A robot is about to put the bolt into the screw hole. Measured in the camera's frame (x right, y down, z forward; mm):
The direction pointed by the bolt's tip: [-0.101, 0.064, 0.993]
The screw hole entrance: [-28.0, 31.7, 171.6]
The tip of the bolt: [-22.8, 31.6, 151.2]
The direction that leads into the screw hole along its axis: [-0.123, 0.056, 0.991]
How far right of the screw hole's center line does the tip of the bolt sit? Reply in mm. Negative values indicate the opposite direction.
3
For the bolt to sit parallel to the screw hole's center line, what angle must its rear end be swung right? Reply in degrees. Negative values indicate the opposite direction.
1
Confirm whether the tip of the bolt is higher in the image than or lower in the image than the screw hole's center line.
lower
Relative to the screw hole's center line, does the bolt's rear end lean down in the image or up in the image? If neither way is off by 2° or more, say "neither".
neither
